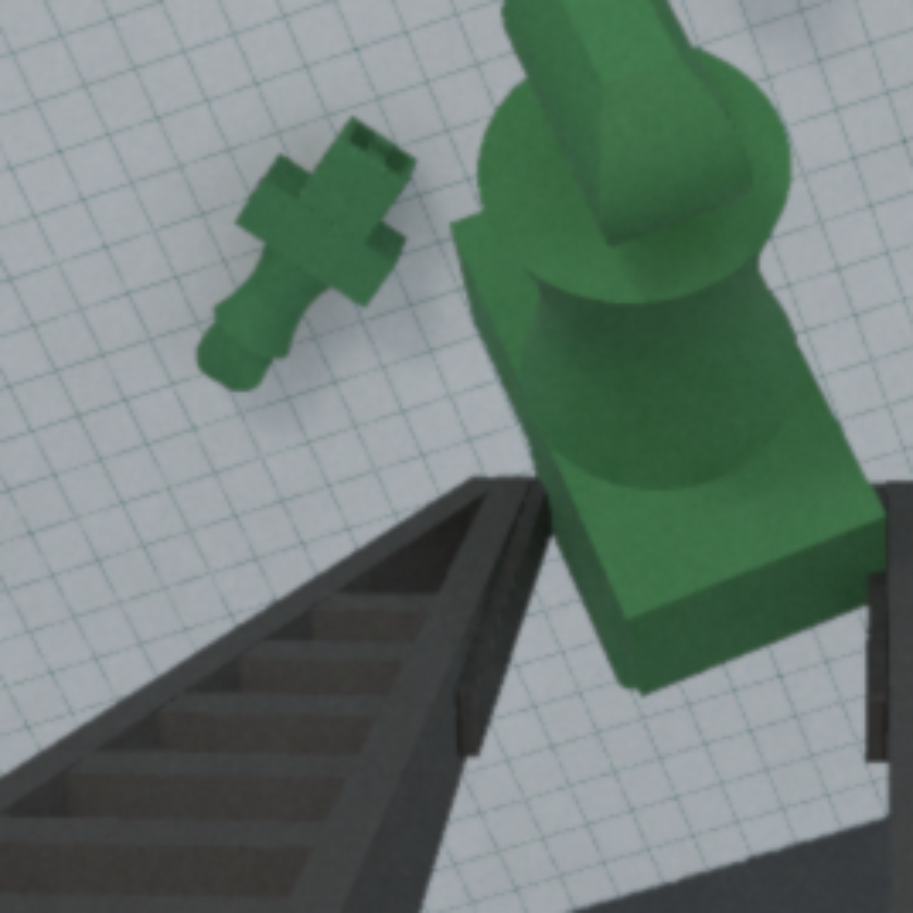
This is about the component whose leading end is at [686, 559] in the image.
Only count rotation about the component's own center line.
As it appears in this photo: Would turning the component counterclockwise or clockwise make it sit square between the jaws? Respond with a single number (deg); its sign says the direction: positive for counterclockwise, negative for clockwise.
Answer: -25
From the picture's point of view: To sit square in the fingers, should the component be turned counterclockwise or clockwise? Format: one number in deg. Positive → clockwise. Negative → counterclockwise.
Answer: 25
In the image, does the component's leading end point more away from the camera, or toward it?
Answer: away
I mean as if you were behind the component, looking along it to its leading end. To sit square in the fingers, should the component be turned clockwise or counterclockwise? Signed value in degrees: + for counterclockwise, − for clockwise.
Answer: -25
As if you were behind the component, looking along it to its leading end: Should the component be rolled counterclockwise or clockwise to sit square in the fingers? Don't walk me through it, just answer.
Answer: clockwise
